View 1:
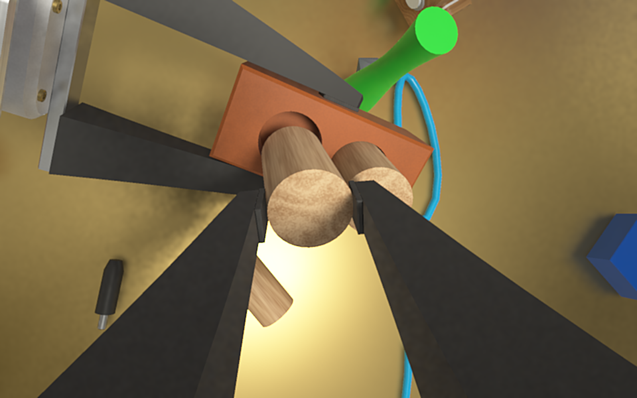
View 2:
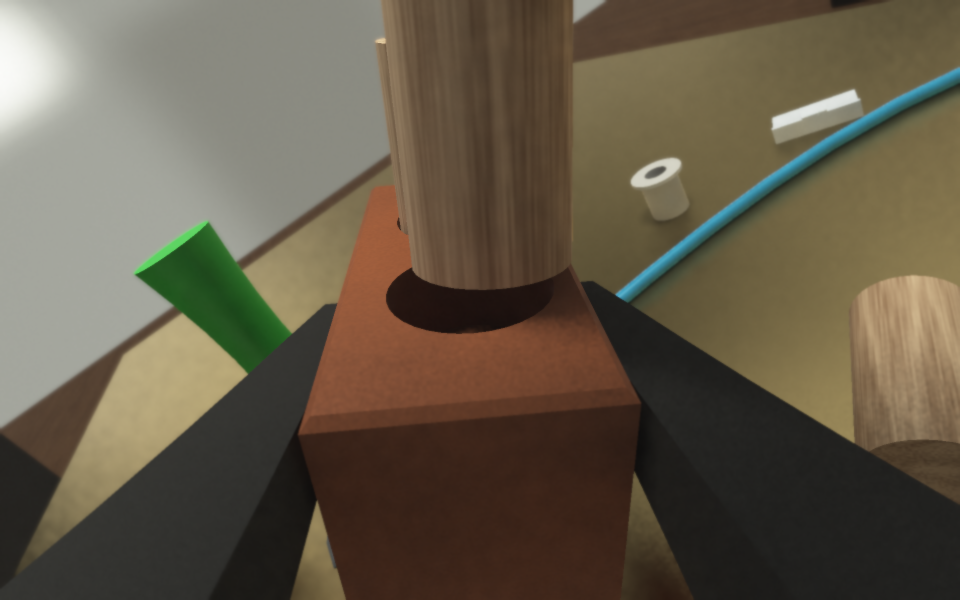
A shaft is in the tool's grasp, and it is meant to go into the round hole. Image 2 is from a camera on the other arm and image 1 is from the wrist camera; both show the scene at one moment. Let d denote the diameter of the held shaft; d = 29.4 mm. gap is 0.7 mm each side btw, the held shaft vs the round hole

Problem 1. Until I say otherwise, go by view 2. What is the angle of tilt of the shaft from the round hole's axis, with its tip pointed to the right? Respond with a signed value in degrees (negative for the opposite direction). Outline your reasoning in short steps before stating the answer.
Tip at [491, 258]
30 mm back along its center line: [481, 85]
If it were straight, that would be at [482, 87]
The difference has a component of 0.0 px to the right
At about 6.21 px/mm, that's 0.0 / 6.21 = 0.0 mm
Its tail end leans asin(0.0 / 30) = 0° that way
Answer: 0
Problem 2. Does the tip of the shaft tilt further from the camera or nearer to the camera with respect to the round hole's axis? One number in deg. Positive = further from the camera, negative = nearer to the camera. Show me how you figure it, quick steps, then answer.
If it were straight, the shaft would be seen about 65° from end-on
It's seen about 70° from end-on
Its tail end leans 70 - 65 = 5° further from the camera, so its tip points nearer to the camera
Answer: -5
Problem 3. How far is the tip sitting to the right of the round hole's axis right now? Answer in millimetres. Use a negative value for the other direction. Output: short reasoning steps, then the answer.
Tip at [491, 258], round hole at [469, 287]
Gap along the axis ≈ 4.2 mm
Pushed straight in, it lands at [492, 278]
Its miss has a component of 23.4 px to the right
Scale that way ≈ 5.37 px/mm
Offset = 23.4 / 5.37 = 4.4 mm
Answer: +4.4
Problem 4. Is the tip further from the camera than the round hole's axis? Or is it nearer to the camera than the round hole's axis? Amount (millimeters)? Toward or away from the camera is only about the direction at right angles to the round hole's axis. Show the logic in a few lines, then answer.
View 2: tip at [491, 258], round hole at [469, 287]
View 1: tip at [292, 156], round hole at [290, 143]
Let g be the gap along the axis, d the offset away from view 2's camera, and s the offset to the right in view 2
s ≈ 4.4 mm
In view 2 it looks 5.1 mm out along the axis: 0.88 g + 0.47 d - 0.01 s = 5.1
In view 1 it looks 0.7 mm across the axis (right is positive): 0.88 d - 0.48 s = 0.7
Solving: g = 4.1 mm, d = 3.2 mm
Answer: further, 3.2 mm
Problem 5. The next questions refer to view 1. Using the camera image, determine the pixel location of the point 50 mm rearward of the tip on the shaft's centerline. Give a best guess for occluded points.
[308, 201]
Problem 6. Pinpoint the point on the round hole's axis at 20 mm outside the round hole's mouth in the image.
[291, 155]
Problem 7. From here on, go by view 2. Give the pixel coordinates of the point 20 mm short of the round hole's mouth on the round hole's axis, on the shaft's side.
[461, 182]
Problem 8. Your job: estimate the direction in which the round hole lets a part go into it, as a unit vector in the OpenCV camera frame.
[0.07, 0.87, 0.49]
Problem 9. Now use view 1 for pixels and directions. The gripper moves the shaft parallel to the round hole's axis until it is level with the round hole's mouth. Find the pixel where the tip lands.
[292, 154]
